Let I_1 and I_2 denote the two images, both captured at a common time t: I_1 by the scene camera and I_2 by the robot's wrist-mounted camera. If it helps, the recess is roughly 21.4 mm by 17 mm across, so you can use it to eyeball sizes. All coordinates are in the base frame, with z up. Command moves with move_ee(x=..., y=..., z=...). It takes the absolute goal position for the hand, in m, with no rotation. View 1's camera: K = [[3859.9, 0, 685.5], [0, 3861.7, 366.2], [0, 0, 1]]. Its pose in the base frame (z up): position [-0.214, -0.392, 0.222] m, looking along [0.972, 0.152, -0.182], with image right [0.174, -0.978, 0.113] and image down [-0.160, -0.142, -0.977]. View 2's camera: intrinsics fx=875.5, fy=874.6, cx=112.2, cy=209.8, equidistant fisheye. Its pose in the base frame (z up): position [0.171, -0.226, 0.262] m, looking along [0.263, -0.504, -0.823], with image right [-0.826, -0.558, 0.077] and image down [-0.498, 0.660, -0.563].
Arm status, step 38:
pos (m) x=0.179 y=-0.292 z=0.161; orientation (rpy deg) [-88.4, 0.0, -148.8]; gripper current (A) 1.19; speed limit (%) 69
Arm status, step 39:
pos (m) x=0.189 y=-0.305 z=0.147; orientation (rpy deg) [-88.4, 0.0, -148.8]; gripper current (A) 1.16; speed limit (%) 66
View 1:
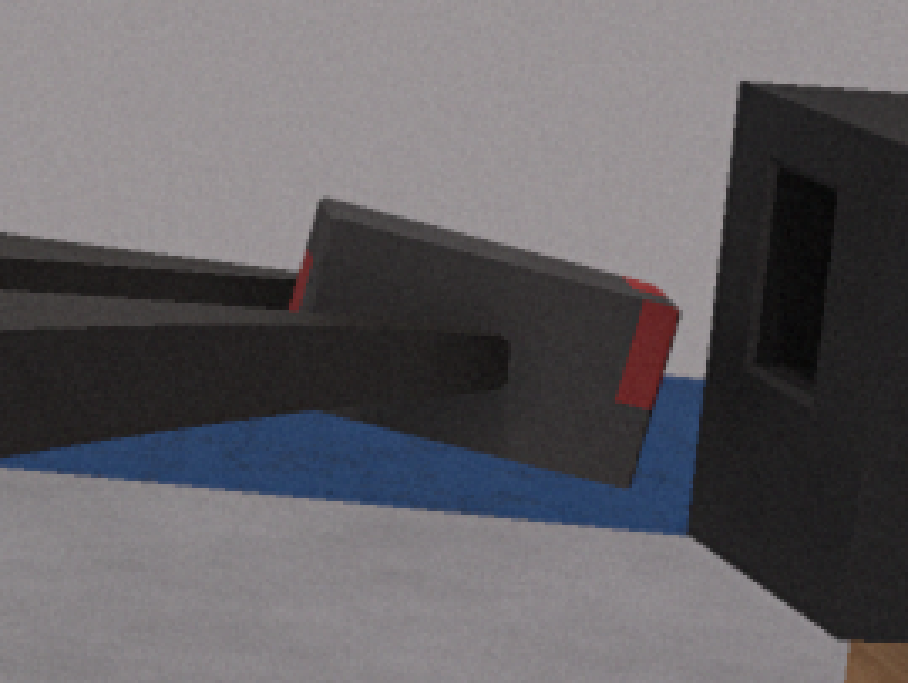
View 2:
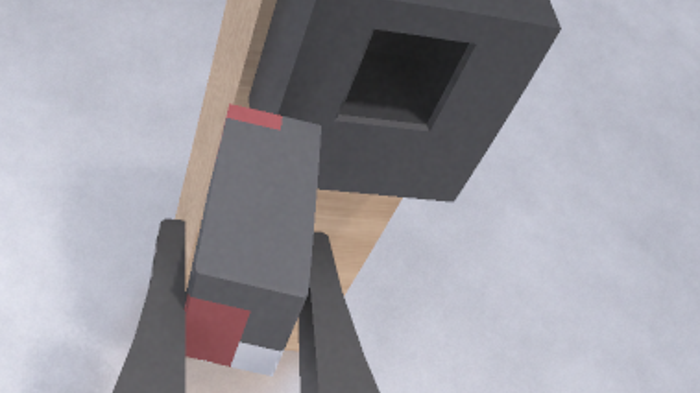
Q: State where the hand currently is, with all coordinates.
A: x=0.189 y=-0.305 z=0.147

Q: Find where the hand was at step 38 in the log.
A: x=0.179 y=-0.292 z=0.161

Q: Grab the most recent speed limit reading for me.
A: 66%
